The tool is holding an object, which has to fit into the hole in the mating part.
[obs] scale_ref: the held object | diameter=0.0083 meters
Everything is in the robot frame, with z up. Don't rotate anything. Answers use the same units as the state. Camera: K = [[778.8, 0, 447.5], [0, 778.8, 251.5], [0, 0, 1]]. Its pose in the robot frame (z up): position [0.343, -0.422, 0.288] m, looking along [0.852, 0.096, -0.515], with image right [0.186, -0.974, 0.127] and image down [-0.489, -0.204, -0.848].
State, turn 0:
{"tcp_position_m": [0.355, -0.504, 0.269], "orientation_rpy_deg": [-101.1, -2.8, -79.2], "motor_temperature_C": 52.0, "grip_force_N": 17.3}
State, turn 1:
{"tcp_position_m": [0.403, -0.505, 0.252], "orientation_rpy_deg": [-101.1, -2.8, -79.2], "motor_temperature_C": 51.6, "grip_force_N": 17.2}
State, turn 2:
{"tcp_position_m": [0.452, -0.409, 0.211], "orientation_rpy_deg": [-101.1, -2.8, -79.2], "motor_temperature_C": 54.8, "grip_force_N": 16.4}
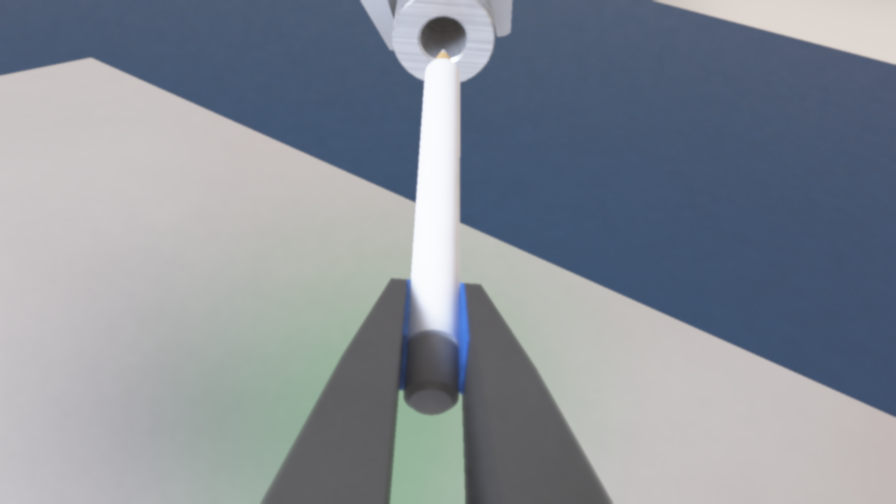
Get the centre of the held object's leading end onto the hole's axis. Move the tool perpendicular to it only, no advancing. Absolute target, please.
[0.452, -0.409, 0.211]

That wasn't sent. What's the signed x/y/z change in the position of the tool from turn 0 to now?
[0.097, 0.095, -0.058]

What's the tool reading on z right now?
0.211
